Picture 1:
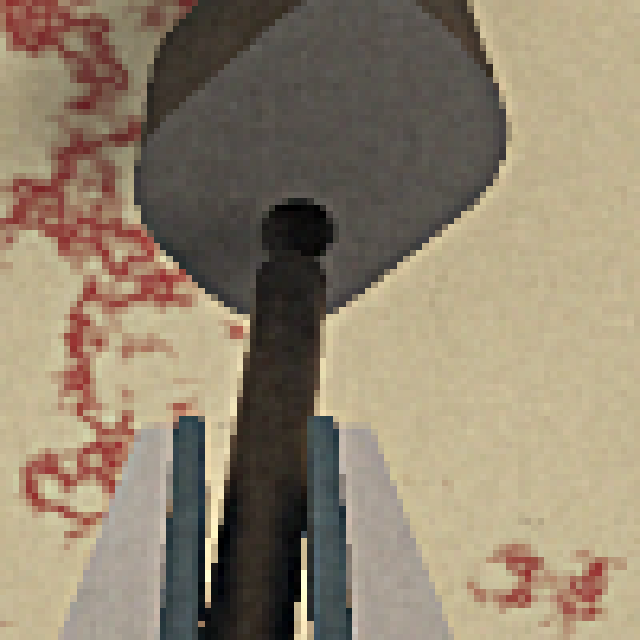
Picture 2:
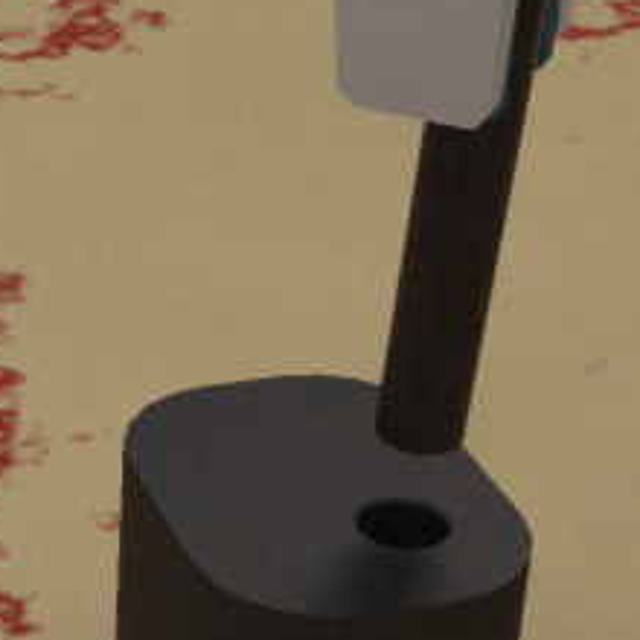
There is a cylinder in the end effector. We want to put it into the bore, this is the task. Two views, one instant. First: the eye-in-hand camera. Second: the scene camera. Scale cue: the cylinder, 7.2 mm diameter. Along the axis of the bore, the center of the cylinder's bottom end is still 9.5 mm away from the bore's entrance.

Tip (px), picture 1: [291, 283]
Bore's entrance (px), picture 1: [297, 233]
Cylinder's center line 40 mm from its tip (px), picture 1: [259, 553]
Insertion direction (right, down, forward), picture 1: [0.00, -0.50, 0.87]
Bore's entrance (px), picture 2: [403, 522]
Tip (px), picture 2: [419, 428]
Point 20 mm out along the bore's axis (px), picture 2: [426, 306]
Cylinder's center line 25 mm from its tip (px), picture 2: [467, 157]
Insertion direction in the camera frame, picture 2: [0.00, 0.85, 0.52]
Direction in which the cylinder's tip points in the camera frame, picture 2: [-0.03, 0.79, 0.61]
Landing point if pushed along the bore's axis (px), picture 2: [408, 529]
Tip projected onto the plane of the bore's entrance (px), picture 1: [290, 239]

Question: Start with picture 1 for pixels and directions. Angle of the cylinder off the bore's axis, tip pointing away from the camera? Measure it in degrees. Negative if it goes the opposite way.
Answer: -4.4

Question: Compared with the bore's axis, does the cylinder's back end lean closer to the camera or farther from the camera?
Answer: Farther

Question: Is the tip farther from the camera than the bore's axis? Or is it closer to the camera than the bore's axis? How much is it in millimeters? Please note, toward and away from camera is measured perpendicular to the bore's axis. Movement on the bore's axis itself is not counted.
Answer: Farther, 1 mm

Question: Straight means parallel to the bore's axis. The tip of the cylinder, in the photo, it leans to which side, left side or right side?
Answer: right

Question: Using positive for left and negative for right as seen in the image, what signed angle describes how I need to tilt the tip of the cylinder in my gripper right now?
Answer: 5.0°

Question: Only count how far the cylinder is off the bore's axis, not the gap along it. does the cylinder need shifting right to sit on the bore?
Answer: yes
